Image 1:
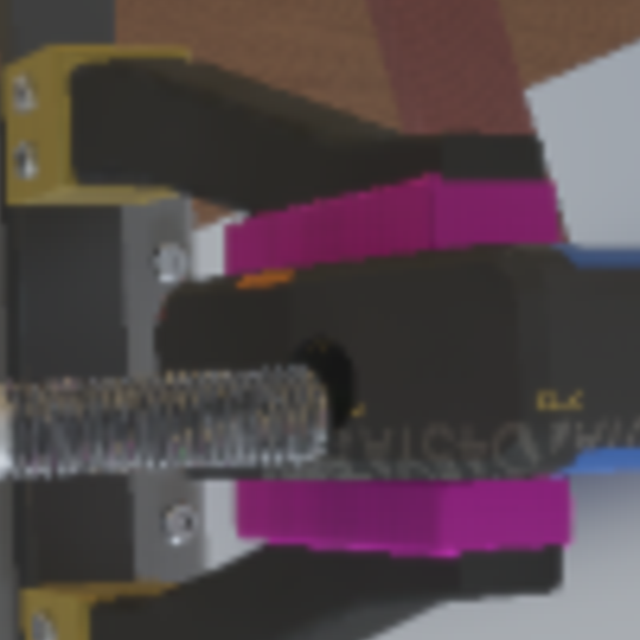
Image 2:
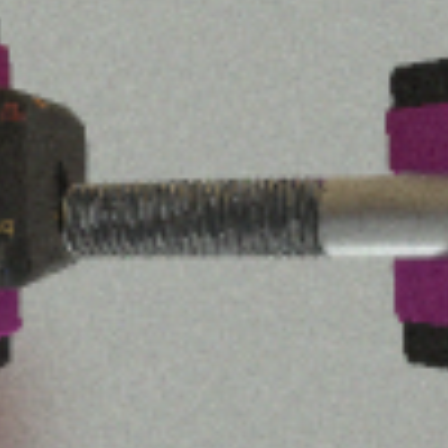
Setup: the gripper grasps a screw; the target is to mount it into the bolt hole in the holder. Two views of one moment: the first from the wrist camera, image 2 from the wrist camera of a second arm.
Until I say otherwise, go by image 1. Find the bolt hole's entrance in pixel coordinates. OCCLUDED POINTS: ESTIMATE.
[319, 387]
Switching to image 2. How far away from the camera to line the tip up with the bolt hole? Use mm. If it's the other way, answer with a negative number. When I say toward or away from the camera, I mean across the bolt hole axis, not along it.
0
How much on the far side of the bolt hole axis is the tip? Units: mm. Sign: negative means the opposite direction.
0
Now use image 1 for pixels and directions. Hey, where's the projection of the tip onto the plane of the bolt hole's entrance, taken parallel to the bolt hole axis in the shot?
[321, 414]
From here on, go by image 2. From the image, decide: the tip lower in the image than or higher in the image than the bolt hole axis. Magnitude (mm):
Lower, 2 mm
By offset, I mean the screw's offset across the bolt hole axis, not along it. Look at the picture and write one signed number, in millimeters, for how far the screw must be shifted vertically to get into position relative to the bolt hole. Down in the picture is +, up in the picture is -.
-2 mm
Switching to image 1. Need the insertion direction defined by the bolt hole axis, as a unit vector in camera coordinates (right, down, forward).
[0.81, -0.02, 0.59]
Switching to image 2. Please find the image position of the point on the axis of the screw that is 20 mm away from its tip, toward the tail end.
[257, 217]
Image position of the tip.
[76, 220]
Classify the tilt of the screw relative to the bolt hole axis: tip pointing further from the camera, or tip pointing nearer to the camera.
Further
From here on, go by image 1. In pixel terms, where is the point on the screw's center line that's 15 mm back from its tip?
[142, 423]
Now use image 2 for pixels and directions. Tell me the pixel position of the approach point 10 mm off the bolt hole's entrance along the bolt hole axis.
[157, 195]
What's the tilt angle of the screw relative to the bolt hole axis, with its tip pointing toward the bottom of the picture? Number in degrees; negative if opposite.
-1
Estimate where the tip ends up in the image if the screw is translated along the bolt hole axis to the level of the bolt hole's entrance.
[63, 221]
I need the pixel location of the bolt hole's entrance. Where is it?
[61, 199]
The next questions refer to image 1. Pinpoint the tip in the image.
[310, 414]
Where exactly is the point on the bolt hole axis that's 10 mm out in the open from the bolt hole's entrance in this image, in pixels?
[232, 389]
